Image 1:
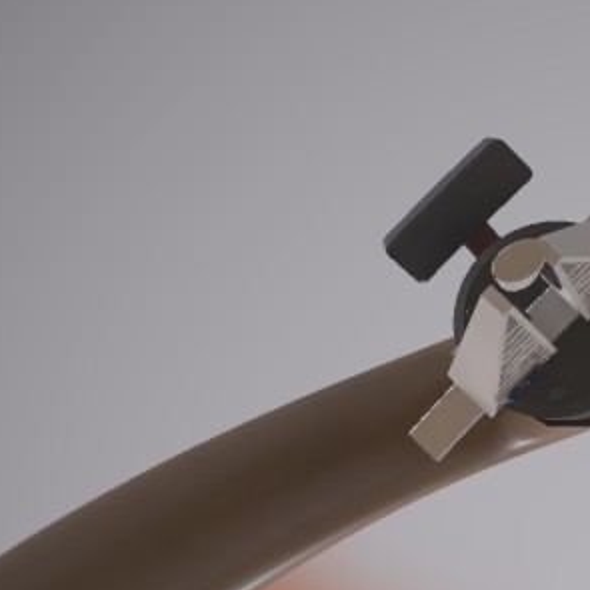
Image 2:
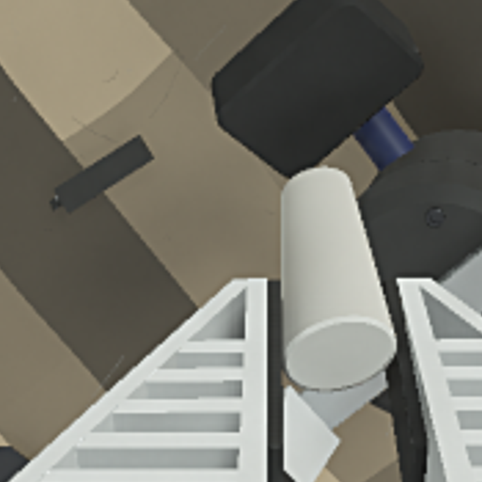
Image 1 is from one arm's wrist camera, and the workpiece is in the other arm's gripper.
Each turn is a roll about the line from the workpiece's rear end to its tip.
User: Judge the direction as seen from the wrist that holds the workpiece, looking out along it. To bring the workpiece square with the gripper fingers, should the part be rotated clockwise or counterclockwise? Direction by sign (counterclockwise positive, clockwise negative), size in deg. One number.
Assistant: -16

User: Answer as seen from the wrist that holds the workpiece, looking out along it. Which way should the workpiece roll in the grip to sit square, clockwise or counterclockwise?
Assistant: Clockwise

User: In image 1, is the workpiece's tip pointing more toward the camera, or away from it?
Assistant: Toward

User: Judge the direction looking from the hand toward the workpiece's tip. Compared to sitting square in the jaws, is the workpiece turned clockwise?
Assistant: No

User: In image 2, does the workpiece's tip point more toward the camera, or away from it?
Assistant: Away

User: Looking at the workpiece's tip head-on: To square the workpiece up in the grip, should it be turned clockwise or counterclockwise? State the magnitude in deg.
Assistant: Counterclockwise, 16°
